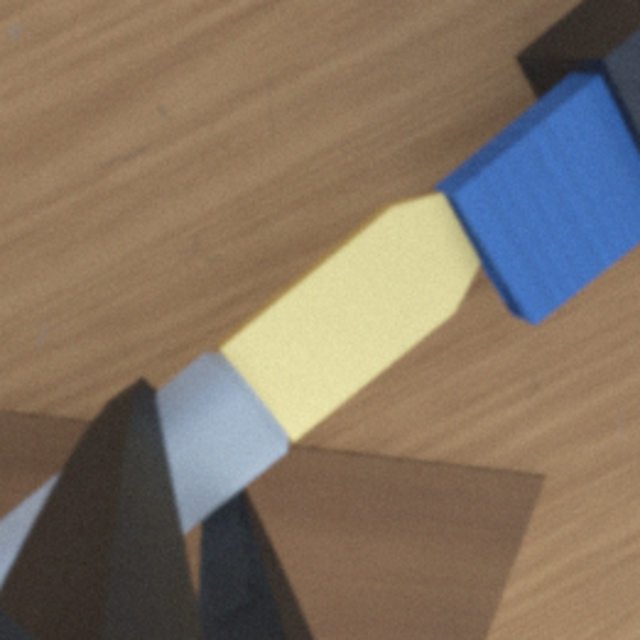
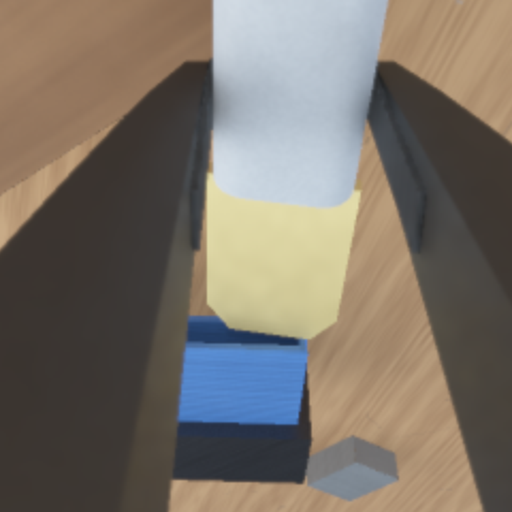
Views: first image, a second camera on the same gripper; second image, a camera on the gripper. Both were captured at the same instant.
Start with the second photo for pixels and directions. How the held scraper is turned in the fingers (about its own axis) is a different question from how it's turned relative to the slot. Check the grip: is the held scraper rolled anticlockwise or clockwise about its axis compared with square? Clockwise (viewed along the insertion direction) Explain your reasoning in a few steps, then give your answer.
Across its leading end, its midline runs from (230, 325) to (309, 336)
Square in the fingers, that would run from (229, 329) to (309, 332)
So it's rolled about 7° clockwise
Answer: Clockwise
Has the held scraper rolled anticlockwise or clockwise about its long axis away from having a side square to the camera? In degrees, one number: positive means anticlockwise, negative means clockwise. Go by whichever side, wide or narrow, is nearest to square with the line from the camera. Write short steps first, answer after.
Across its leading end, its midline runs from (230, 325) to (309, 336)
Square to the camera, that would run from (230, 326) to (309, 336)
So it's rolled about 1° clockwise
Answer: -1
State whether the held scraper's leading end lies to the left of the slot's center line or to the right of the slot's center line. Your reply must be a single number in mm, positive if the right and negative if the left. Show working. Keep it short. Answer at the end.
Leading end at (269, 331), slot at (232, 332)
Gap along the axis ≈ 0.6 mm
Pushed straight in, it lands at (269, 332)
Its miss has a component of 37.5 px to the right
Scale that way ≈ 5.28 px/mm
Offset = 37.5 / 5.28 = 7.1 mm
Answer: 7.1
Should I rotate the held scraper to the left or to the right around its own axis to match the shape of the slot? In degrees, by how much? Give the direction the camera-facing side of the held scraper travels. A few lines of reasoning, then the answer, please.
Across its leading end, its midline runs from (230, 325) to (309, 336)
Matched to the slot, that would run from (229, 329) to (309, 332)
So it's rolled about 7° to the left
Answer: 7° right
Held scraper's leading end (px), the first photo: (460, 227)
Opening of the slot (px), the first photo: (484, 258)
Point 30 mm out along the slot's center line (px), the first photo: (340, 374)
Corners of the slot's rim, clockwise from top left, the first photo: (440, 196), (453, 200), (525, 318), (511, 312)
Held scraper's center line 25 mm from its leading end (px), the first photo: (338, 326)
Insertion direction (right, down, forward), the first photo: [0.77, -0.63, -0.10]
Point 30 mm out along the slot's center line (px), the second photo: (235, 231)
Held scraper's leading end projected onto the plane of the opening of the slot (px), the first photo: (463, 225)
